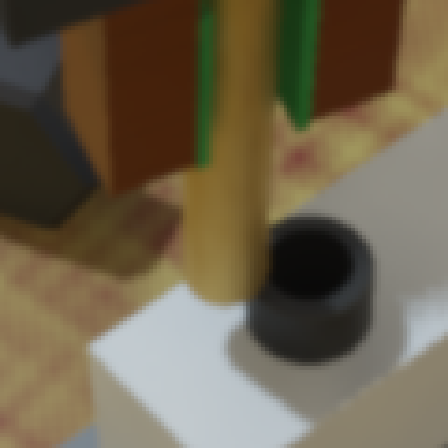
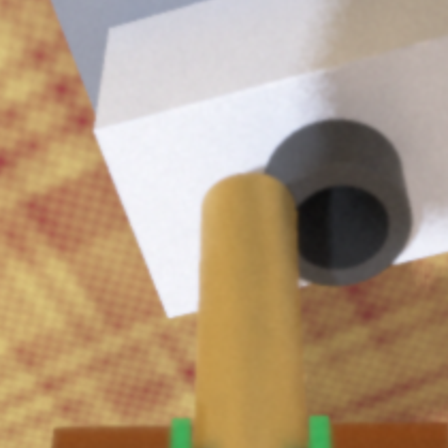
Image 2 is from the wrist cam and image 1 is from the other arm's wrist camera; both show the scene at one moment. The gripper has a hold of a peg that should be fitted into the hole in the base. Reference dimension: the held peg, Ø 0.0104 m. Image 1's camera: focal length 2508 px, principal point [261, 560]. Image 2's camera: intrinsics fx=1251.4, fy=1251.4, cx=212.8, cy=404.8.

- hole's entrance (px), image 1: [309, 264]
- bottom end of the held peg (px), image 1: [224, 271]
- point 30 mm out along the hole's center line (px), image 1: [312, 105]
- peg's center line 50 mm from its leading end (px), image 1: [231, 28]
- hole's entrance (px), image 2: [339, 228]
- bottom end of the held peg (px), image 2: [247, 210]
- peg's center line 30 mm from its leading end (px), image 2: [250, 411]
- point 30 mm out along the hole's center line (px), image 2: [363, 402]
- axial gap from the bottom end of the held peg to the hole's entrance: 0.7 mm
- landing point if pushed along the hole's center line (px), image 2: [247, 206]
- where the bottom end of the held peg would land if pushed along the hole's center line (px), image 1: [224, 274]

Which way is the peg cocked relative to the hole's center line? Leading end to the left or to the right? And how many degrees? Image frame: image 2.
right, 1°

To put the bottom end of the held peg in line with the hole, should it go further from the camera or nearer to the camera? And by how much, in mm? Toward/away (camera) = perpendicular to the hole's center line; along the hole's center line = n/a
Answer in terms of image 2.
further, 4.0 mm

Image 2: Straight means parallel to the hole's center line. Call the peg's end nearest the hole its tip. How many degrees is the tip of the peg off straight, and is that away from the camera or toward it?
6°, toward the camera

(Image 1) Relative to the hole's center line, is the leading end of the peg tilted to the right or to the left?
left

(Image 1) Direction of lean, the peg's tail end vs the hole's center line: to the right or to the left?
right
